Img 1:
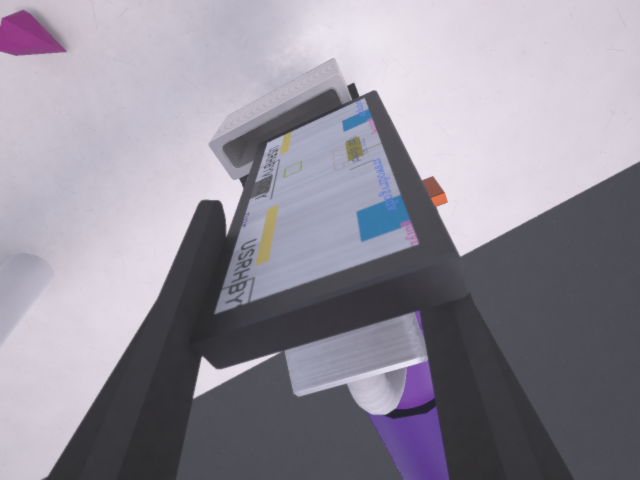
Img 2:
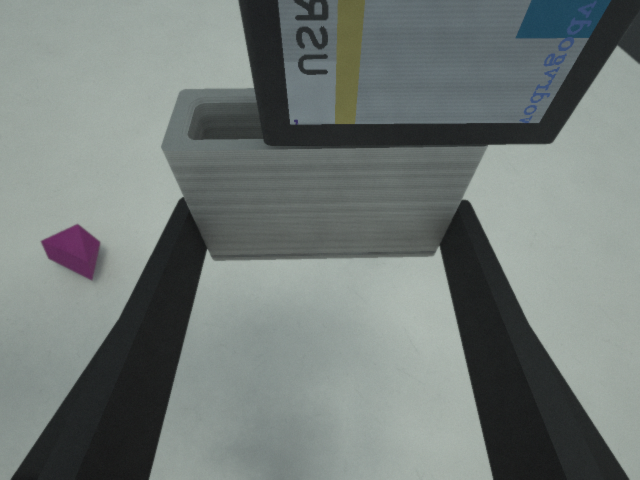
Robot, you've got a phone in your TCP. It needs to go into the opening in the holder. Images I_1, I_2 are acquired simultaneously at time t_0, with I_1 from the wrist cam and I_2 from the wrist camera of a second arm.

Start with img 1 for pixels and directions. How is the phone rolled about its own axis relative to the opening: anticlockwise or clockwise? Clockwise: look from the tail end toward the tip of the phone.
clockwise

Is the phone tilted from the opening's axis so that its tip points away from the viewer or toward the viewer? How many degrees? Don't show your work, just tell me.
1° toward

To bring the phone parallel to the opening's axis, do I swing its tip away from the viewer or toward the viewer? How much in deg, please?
1° away

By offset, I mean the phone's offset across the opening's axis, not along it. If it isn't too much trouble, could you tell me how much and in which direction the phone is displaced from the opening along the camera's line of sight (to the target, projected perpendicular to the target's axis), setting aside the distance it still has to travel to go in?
3.3 mm toward the camera

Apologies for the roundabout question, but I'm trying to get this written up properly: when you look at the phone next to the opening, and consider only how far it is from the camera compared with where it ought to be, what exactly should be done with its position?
Move it farther from the camera

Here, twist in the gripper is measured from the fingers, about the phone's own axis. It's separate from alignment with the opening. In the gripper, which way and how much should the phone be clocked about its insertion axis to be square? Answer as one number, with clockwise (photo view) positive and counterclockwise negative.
26°

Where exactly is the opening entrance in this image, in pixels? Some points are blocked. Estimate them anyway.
(281, 131)

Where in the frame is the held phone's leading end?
(319, 128)

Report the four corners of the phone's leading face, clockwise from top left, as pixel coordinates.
(260, 143), (375, 90), (382, 112), (270, 162)

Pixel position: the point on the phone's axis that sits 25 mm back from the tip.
(320, 154)

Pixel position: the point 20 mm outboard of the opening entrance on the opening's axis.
(277, 150)

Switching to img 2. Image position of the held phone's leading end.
(404, 128)

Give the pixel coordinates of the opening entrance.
(324, 115)

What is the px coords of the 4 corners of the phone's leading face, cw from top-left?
(271, 113), (532, 112), (549, 144), (267, 146)

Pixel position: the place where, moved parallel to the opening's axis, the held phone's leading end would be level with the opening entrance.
(403, 133)

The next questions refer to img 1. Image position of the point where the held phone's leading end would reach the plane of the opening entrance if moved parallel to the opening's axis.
(319, 128)
